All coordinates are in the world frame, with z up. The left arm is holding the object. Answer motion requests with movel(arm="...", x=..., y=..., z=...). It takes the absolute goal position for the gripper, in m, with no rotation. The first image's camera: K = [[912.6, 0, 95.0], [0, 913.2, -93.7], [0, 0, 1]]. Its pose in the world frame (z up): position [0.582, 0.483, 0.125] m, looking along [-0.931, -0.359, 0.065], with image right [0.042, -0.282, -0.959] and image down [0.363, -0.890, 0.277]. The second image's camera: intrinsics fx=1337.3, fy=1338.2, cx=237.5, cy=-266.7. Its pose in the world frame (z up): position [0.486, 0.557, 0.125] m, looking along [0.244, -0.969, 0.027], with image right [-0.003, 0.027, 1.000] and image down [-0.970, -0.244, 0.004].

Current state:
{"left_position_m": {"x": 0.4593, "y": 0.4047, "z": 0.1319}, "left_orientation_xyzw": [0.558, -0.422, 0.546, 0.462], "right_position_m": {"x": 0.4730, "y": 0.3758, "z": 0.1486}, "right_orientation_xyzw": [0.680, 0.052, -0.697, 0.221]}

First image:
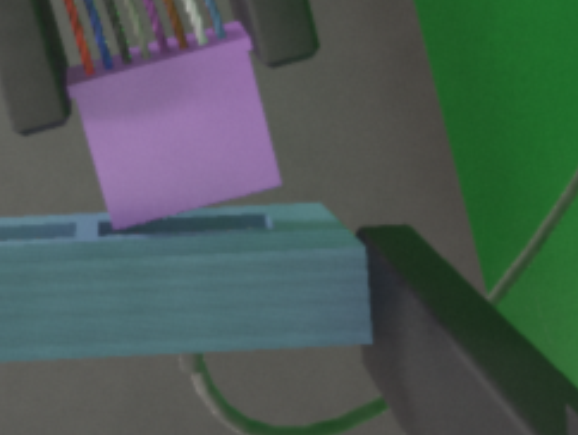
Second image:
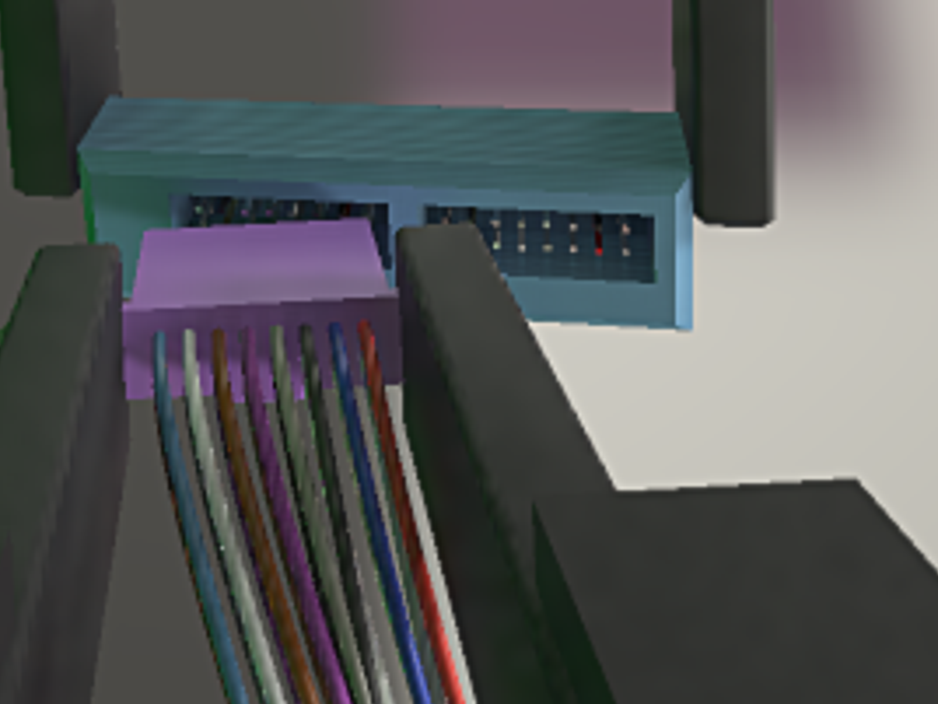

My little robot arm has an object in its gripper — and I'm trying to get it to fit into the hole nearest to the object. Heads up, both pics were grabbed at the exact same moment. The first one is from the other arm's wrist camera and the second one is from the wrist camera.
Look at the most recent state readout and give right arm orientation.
[0.680, 0.052, -0.697, 0.221]

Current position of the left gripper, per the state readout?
{"x": 0.4593, "y": 0.4047, "z": 0.1319}
